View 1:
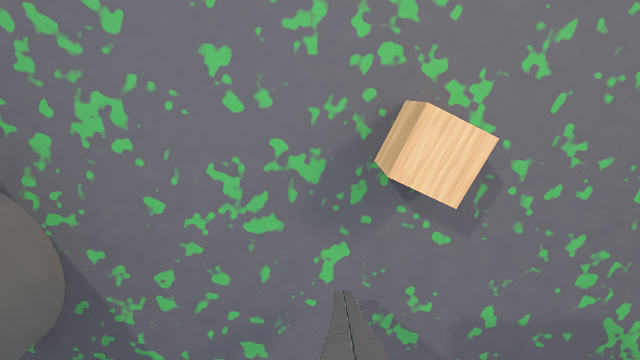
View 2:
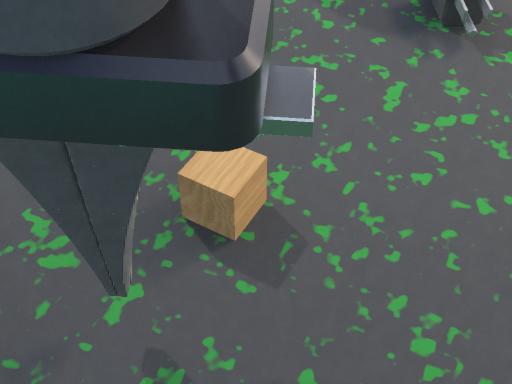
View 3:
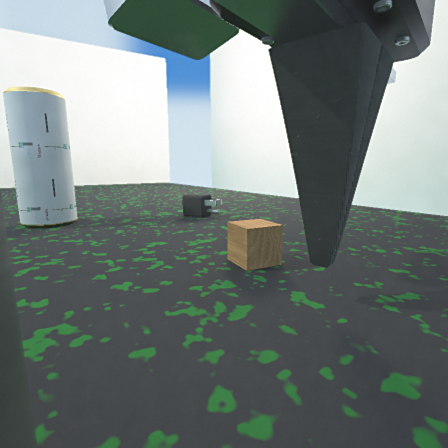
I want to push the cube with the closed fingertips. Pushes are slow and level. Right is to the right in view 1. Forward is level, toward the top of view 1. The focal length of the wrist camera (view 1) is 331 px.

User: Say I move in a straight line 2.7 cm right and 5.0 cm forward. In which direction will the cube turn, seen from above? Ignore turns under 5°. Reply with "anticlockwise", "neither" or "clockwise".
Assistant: neither

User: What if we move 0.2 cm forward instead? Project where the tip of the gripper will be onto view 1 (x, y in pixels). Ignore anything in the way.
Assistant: [342, 293]

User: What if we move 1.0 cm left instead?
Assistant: [316, 297]

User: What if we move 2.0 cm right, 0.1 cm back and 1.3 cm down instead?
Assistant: [388, 280]
